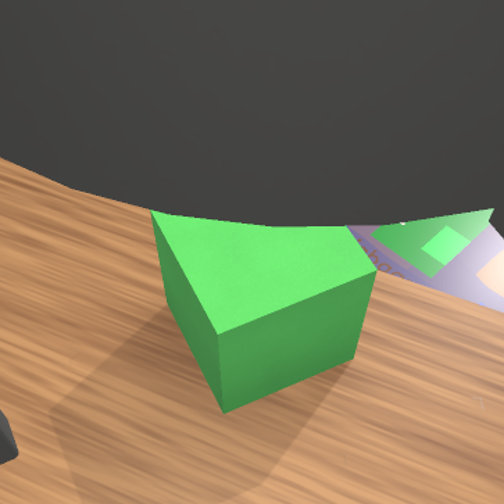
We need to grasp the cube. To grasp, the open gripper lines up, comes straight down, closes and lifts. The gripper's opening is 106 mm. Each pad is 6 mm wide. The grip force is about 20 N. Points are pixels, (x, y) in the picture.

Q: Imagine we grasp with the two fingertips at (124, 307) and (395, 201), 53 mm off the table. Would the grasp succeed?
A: Yes
